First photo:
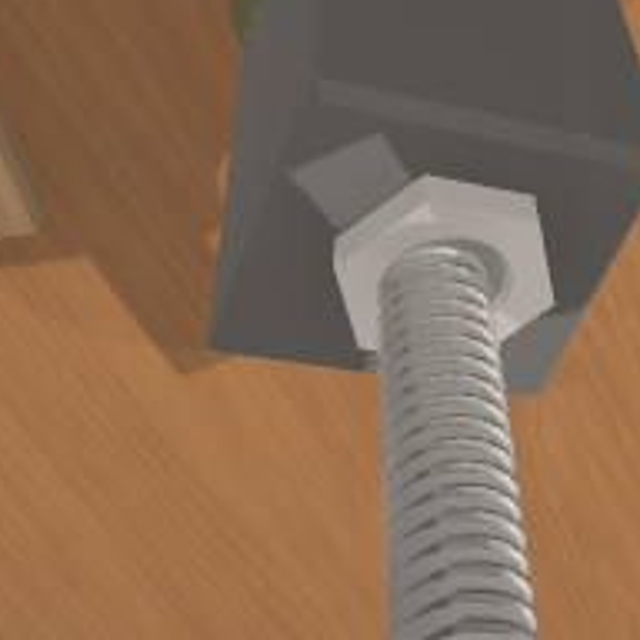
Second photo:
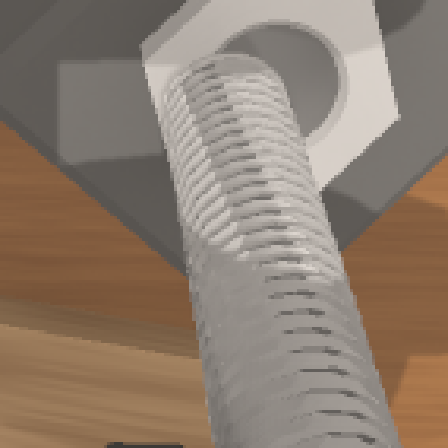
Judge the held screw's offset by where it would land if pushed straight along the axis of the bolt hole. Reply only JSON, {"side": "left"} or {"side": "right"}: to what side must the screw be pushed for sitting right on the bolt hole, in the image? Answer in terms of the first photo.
{"side": "right"}

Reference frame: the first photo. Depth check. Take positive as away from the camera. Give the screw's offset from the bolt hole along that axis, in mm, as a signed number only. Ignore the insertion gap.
-5
